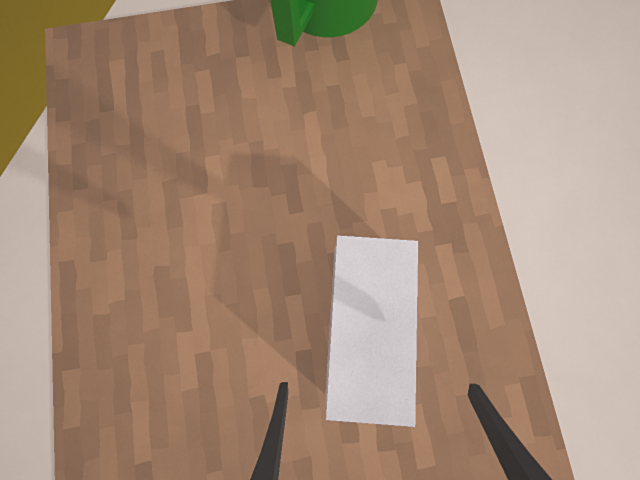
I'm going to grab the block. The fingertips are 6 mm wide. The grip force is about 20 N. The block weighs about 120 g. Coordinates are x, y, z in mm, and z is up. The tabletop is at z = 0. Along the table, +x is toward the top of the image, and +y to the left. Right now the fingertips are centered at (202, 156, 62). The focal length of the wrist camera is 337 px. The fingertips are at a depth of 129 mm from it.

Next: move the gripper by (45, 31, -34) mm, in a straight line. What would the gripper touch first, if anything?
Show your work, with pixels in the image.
Path of the gripper's tip: (378, 388) to (303, 278)
Height above the table: 62 mm to 28 mm
After 37 mm, a finger hits the block at (405, 322).
Answer: The block
